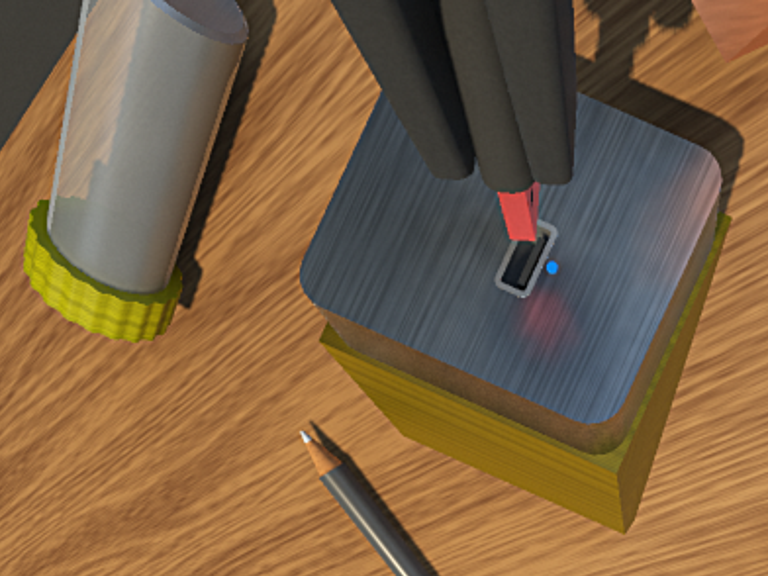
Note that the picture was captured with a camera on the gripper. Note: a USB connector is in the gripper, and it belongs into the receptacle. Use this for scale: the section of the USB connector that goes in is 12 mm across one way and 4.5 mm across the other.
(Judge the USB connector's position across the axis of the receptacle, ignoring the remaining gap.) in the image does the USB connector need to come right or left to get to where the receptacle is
left
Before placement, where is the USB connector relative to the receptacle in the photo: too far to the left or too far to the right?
It's too far to the right.
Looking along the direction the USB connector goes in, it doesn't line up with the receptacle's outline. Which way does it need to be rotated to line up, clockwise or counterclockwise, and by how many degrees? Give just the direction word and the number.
clockwise 21
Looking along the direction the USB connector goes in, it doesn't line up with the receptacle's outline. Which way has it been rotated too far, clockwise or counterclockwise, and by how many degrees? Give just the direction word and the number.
counterclockwise 21
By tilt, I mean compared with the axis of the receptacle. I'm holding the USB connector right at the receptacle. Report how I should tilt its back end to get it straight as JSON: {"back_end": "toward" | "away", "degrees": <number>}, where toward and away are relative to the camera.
{"back_end": "toward", "degrees": 3}
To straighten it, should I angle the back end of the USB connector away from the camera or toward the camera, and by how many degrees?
Toward the camera, 3 degrees
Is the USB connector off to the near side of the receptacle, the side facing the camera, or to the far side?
far
